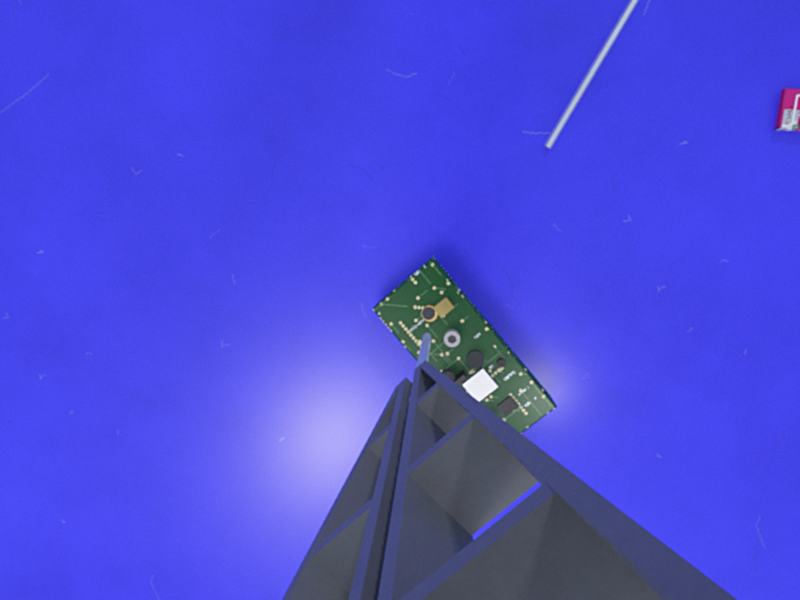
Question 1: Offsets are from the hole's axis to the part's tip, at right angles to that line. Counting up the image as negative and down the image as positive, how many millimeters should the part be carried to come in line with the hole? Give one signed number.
+5.0 mm
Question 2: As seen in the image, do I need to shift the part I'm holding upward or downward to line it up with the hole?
downward
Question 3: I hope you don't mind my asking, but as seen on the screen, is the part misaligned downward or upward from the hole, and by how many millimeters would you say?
Upward, 5.0 mm
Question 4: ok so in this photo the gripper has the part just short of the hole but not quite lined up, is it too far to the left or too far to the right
too far to the left
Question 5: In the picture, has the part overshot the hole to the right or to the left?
It has overshot to the left.
